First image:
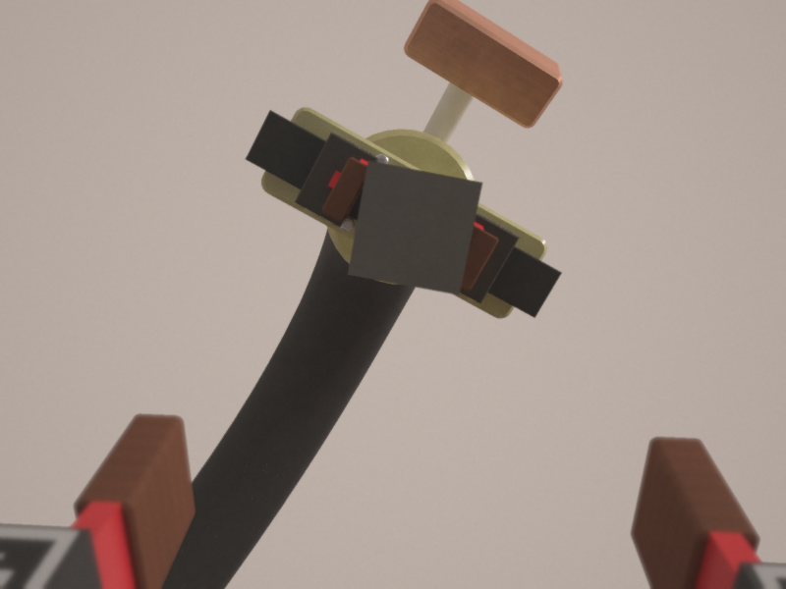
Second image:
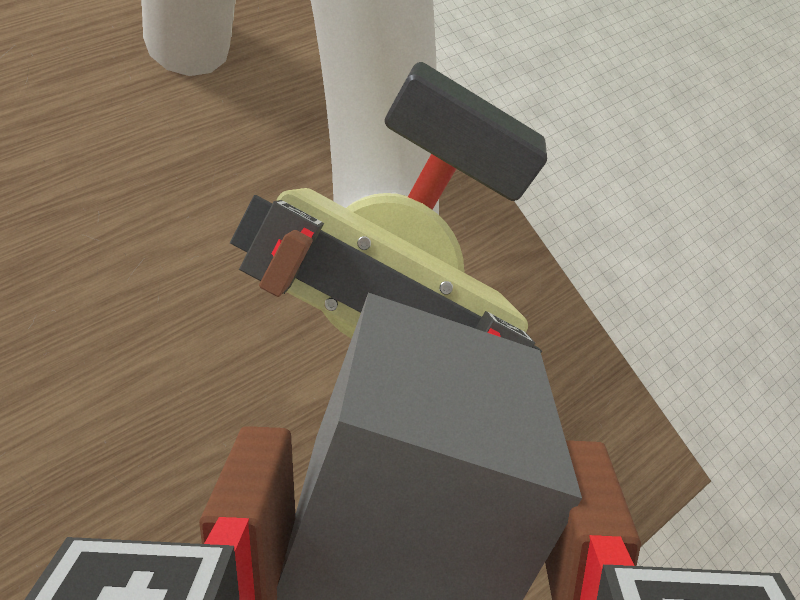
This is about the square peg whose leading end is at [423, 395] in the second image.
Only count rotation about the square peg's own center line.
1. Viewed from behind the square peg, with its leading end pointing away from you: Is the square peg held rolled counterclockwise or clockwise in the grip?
clockwise
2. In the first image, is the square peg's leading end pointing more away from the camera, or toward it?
toward
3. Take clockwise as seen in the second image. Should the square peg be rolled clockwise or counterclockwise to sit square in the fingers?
counterclockwise
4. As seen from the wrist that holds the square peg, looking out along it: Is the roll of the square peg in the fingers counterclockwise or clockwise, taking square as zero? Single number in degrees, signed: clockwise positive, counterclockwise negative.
18
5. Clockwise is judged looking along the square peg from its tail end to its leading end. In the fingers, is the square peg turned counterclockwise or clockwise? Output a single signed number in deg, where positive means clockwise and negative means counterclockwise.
18
